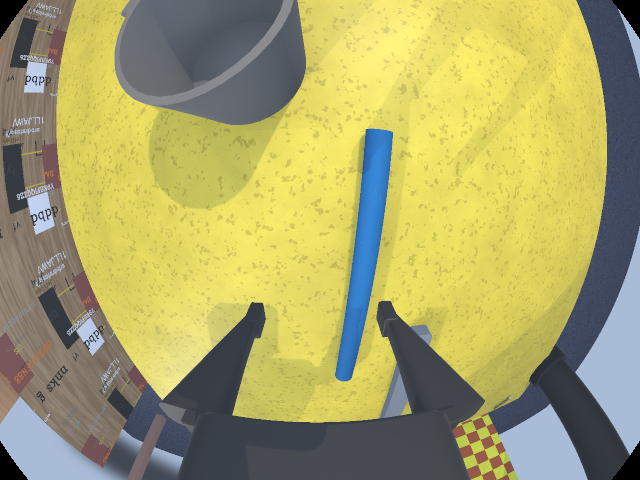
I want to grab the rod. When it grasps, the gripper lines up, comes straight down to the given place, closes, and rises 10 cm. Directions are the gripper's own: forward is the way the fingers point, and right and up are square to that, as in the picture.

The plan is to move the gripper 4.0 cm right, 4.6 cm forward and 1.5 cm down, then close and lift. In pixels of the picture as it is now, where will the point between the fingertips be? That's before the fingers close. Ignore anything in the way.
[373, 288]

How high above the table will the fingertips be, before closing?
0.3 cm

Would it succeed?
Yes.

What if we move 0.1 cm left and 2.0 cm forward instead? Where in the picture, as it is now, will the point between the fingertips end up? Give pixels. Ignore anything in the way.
[319, 292]

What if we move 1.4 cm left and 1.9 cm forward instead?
[298, 292]
